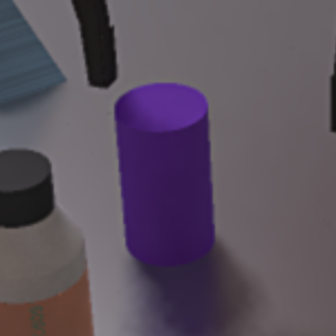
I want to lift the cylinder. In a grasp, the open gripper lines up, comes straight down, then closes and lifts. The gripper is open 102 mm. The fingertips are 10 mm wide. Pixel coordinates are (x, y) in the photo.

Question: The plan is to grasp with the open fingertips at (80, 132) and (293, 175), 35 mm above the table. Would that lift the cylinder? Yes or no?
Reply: No
